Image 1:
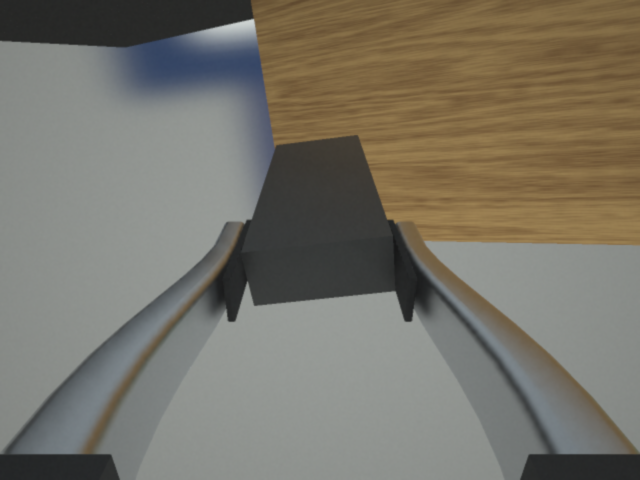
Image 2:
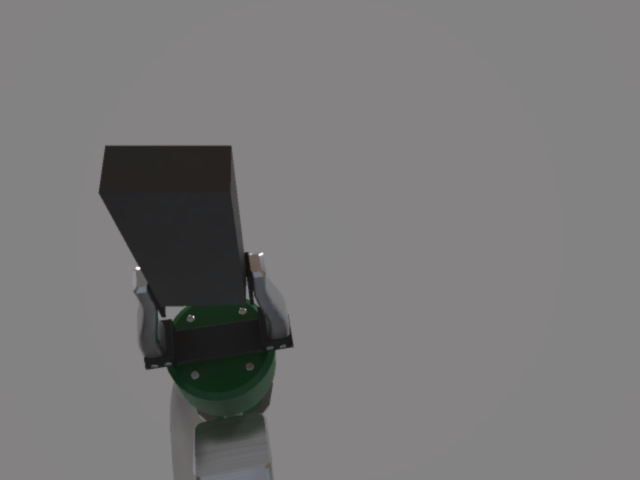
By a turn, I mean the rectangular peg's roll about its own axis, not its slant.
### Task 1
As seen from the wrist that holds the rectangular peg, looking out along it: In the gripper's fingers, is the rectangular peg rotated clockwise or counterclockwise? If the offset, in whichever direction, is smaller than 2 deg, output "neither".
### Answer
Counterclockwise

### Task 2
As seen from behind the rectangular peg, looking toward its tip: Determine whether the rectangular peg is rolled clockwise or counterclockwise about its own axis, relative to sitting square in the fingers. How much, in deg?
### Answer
Counterclockwise, 7 deg

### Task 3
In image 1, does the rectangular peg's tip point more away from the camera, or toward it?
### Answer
Away
